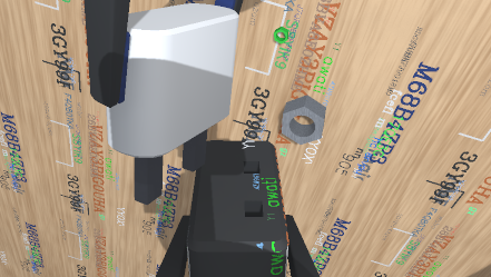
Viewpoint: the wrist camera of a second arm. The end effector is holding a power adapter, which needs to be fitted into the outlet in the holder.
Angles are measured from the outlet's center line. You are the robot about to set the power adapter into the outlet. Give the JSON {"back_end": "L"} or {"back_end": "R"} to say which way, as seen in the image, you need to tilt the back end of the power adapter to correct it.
{"back_end": "L"}
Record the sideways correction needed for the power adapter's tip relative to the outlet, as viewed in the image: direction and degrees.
Right, 6°
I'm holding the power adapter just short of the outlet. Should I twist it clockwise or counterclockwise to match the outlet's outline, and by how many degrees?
Counterclockwise, 27 degrees.
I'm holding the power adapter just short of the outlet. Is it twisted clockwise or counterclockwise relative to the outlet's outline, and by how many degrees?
Clockwise, 27 degrees.
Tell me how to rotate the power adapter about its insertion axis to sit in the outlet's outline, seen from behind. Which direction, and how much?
Counterclockwise, 27 degrees
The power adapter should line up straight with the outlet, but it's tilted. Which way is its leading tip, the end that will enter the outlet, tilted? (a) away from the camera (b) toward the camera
b
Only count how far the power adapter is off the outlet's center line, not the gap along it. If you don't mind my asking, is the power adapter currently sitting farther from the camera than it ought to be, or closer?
closer
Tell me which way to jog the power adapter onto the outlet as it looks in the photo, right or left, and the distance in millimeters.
Right, 22.8 millimeters
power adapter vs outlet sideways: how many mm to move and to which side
22.8 mm, right
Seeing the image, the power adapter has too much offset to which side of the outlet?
The left
